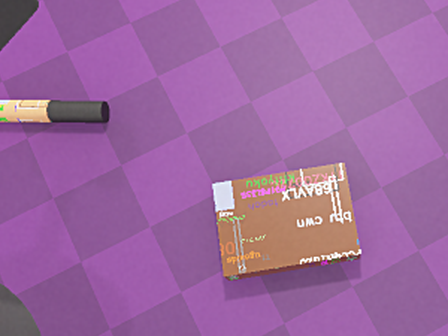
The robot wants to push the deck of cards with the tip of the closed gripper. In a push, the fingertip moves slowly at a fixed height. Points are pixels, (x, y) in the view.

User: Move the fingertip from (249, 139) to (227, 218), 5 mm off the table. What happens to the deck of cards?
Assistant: It slides, and turns counterclockwise by about 35° (seen from above).
